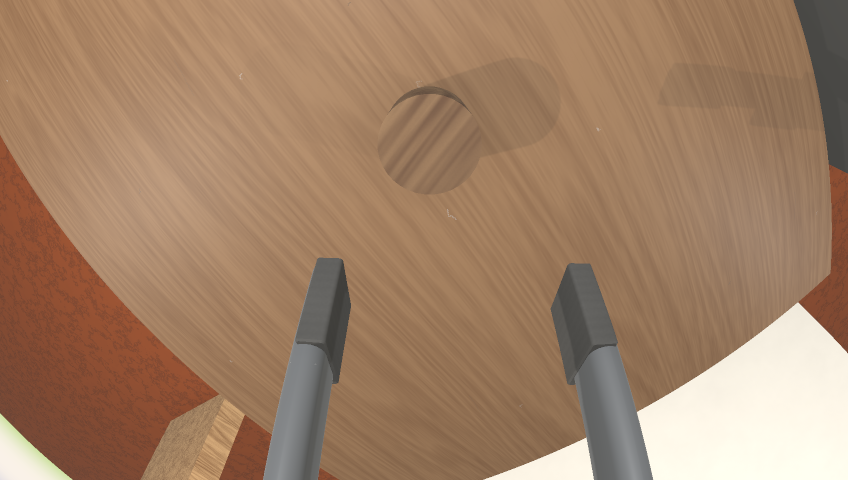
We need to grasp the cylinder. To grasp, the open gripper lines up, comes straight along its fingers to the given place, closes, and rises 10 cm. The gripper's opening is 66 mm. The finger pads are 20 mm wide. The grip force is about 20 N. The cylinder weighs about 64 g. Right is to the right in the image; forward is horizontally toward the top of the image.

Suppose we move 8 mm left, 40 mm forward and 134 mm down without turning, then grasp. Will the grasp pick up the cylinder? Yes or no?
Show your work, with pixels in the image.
Open fingertips: (372, 99) and (484, 102)
Their height above the table: 12 mm
Way in: clear.
The fingers overlap it by 39 mm from their tips.
Width at the pads: 52 mm
Once gripped, the pads press on it about 5° from head-on.
Weight: about 64 g
Center of mass: (429, 136)
The pads can hold that.
Answer: Yes

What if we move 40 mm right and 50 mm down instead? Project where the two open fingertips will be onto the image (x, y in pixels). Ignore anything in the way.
(465, 218) and (610, 223)

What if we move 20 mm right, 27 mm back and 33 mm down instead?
(417, 295) and (570, 296)

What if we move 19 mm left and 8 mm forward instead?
(285, 260) and (502, 266)

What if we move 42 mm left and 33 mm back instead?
(251, 353) and (426, 365)

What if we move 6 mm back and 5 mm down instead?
(352, 291) and (551, 295)

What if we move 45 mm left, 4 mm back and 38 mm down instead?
(261, 240) and (419, 244)

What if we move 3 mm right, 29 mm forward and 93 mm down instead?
(384, 130) and (516, 135)

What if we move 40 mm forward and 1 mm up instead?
(334, 156) and (579, 165)
